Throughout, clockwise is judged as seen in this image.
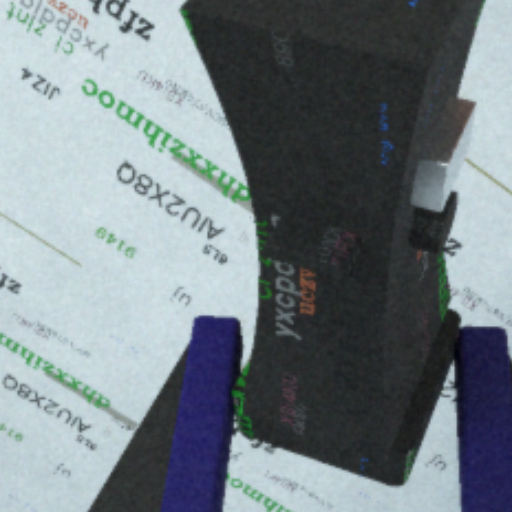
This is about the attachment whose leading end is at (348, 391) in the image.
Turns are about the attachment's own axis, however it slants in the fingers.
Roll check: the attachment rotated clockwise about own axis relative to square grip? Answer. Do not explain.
yes
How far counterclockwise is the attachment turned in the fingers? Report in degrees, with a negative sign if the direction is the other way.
-19
